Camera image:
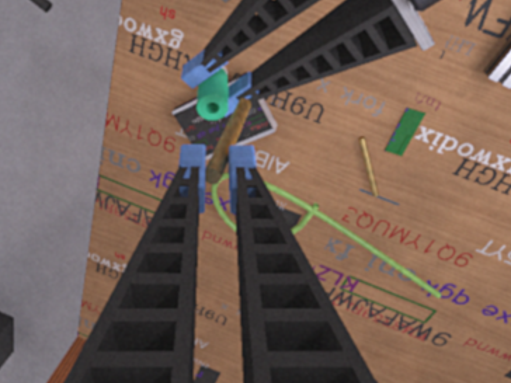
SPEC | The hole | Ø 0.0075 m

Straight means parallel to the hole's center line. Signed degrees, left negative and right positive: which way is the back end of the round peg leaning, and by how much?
-12°

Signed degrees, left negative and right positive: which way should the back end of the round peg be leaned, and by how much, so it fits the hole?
+12°

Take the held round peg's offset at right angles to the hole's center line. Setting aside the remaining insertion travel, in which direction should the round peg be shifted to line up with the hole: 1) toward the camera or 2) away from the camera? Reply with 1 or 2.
2

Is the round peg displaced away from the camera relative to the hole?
No

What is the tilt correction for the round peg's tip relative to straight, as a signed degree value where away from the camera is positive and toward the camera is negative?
-15°

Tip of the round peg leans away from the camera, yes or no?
Yes

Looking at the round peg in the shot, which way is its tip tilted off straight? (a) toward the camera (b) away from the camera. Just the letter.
b

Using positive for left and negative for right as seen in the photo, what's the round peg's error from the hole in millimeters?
-16.4 mm
